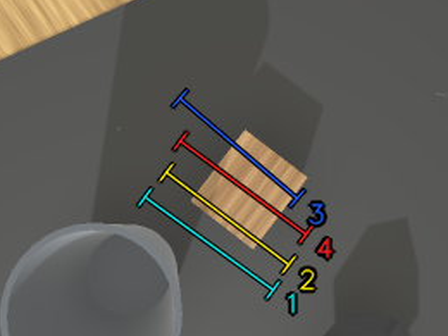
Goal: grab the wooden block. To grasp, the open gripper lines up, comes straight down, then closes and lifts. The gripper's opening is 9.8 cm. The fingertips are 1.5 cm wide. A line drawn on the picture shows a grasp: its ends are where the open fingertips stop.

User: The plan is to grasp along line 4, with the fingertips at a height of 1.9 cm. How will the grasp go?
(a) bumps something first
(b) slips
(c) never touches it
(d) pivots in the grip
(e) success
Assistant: e
